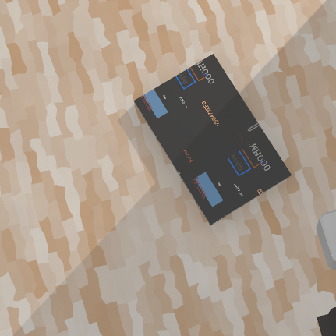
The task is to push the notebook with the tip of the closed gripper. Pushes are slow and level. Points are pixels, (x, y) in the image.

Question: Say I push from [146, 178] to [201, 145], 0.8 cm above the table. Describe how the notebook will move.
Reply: It slides along with almost no turn.
